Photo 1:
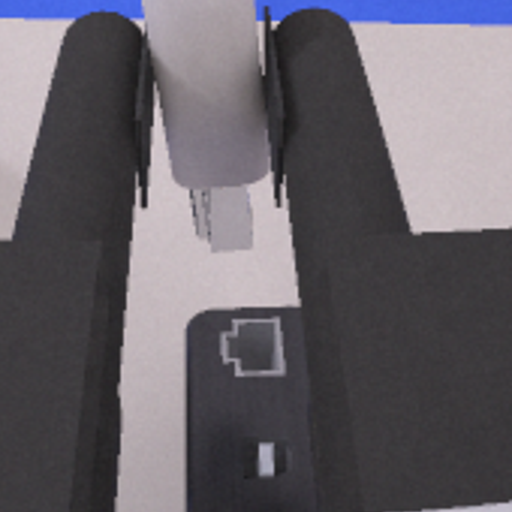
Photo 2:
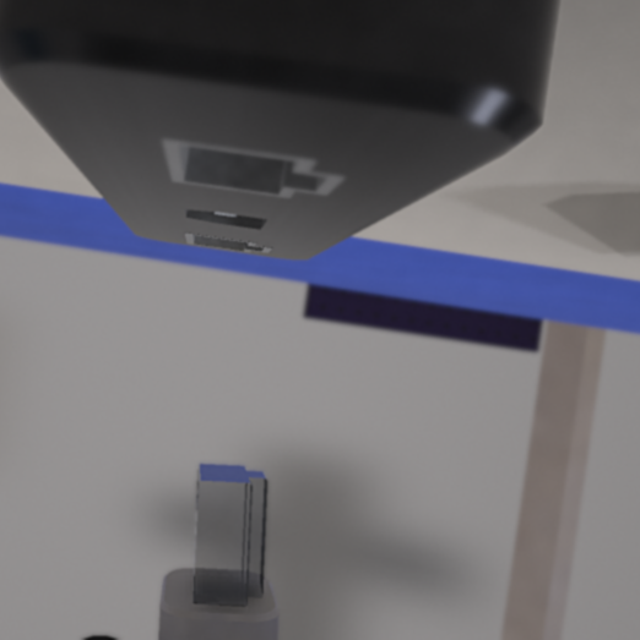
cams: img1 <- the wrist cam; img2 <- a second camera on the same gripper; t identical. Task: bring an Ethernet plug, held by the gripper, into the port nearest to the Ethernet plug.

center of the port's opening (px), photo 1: [258, 346]
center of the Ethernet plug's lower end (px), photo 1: [231, 227]
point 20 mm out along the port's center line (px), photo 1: [260, 268]
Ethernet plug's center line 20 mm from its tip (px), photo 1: [217, 127]
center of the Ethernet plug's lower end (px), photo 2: [223, 472]
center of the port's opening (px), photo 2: [219, 243]
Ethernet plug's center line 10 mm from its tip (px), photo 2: [220, 550]
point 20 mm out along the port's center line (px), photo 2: [196, 395]
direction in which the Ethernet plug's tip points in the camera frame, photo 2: [0.04, -1.00, 0.02]
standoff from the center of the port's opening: 29 mm
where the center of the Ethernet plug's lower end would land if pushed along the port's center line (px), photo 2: [257, 248]
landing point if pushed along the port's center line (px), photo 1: [231, 347]
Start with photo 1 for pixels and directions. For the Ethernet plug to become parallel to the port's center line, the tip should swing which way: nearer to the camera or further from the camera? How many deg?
nearer, 1 degree
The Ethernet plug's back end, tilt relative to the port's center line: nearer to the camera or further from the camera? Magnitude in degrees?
nearer, 1 degree
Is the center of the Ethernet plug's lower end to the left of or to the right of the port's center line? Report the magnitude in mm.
left, 5 mm
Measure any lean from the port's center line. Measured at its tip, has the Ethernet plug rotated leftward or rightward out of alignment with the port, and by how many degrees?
Rightward, 6°
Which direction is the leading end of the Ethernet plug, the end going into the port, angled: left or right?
right
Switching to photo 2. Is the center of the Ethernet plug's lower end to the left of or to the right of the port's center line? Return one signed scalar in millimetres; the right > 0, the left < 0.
5
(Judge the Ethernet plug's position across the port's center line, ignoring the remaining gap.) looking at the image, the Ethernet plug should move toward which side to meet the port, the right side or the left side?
the left side
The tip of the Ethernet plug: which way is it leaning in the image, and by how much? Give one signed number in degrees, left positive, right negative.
6°
